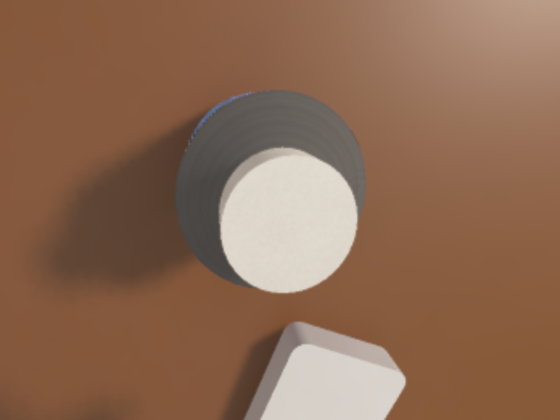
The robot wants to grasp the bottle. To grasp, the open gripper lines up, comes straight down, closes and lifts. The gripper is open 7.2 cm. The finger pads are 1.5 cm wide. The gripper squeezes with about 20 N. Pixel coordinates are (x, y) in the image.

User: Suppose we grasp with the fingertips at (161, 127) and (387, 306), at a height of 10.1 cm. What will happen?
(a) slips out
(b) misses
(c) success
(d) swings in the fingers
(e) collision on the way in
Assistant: c
